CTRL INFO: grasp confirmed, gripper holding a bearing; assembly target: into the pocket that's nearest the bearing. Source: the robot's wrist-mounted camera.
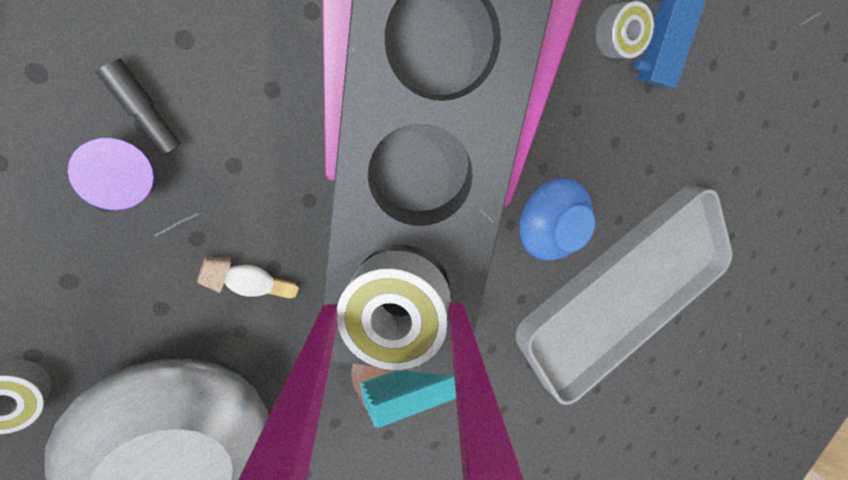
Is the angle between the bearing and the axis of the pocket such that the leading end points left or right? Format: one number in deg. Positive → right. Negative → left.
7
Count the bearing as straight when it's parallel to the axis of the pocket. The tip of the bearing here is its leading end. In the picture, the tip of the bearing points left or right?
right
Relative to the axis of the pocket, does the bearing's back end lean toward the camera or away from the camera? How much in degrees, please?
toward, 4°
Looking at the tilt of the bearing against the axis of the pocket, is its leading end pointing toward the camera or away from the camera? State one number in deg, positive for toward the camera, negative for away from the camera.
-4
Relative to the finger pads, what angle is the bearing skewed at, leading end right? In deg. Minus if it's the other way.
7
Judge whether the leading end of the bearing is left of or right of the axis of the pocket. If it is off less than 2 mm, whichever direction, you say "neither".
neither
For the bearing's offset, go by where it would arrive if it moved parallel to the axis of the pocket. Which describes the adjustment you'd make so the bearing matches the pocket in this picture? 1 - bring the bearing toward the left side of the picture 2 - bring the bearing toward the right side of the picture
2
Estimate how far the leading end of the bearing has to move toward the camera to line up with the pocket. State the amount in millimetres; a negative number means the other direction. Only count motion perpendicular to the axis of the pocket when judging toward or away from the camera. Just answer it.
-3.5
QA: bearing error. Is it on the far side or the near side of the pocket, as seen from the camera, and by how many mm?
Near side, 3.5 mm
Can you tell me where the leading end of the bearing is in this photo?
[399, 298]
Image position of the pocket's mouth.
[401, 288]
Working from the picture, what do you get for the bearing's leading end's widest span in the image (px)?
102 px
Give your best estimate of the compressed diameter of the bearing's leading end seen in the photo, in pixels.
91 px
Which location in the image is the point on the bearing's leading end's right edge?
[450, 304]
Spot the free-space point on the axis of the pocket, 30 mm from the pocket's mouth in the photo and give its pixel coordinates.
[399, 335]
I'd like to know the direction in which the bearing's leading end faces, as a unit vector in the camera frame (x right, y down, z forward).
[0.10, -0.31, 0.94]
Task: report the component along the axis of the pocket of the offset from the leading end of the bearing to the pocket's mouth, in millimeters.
13.6 mm
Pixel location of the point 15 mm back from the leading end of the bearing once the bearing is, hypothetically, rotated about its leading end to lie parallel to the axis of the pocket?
[397, 323]
